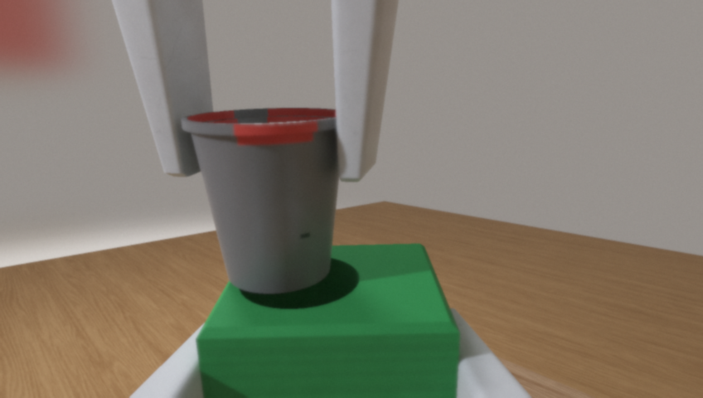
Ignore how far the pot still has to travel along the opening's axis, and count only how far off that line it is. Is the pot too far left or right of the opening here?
left

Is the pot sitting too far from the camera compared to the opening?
Yes

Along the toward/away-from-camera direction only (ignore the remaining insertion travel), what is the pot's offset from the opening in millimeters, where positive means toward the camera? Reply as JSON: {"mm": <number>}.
{"mm": -5.9}

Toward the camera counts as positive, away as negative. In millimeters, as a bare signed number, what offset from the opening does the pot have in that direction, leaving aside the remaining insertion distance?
-5.9
